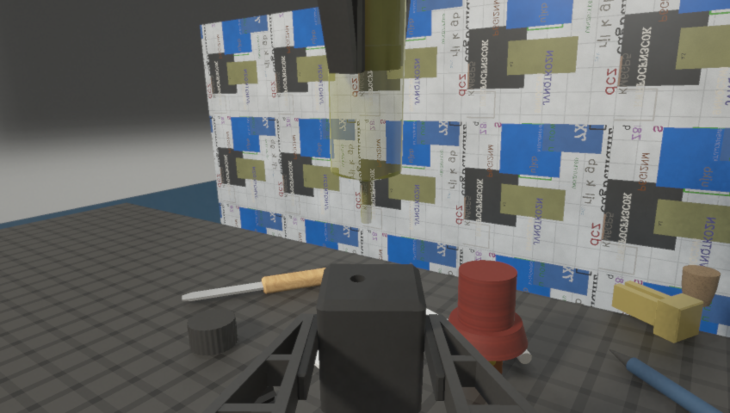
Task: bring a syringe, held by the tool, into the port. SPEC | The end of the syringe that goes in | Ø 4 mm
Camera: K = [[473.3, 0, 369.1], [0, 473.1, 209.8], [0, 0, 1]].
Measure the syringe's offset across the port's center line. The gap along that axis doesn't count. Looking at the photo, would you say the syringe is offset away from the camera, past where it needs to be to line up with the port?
Yes
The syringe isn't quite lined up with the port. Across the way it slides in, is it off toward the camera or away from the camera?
away
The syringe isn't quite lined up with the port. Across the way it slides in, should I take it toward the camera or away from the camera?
toward
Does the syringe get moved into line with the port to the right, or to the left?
left
